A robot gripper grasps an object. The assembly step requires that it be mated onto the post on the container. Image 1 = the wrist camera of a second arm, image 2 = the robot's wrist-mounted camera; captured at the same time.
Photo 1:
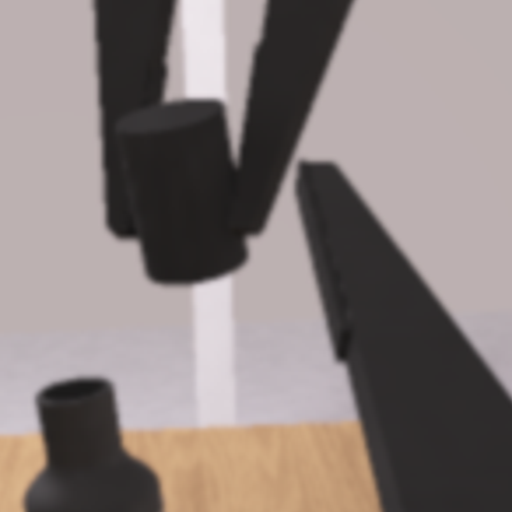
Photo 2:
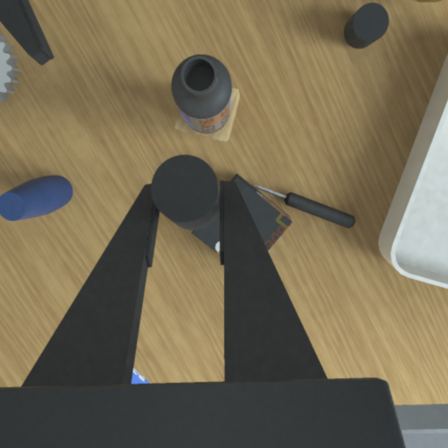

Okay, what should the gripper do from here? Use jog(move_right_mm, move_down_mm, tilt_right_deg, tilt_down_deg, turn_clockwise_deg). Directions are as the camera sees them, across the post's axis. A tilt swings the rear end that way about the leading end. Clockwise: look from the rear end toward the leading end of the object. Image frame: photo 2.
jog(1.8, -42.1, 1, 8, 0)
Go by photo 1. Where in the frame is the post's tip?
(74, 389)
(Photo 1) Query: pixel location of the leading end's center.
(197, 265)
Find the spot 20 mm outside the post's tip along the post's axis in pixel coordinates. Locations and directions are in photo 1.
(53, 265)
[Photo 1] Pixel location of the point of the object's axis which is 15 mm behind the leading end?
(182, 186)
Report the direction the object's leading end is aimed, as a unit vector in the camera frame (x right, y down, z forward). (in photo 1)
[0.22, 0.88, 0.43]
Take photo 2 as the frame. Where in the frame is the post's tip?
(199, 75)
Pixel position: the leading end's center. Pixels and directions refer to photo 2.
(193, 201)
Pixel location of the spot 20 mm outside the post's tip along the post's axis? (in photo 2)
(195, 59)
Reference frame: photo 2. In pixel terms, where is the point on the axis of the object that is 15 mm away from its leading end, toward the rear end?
(188, 195)
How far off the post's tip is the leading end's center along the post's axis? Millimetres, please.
8 mm
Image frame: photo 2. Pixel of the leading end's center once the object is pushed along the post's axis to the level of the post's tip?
(194, 201)
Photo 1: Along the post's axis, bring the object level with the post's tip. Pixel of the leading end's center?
(202, 310)
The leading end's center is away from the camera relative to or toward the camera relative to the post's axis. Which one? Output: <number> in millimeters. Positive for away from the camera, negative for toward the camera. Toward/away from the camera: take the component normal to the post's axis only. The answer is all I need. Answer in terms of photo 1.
+35
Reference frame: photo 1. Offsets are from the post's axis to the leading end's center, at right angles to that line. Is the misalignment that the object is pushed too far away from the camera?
Yes
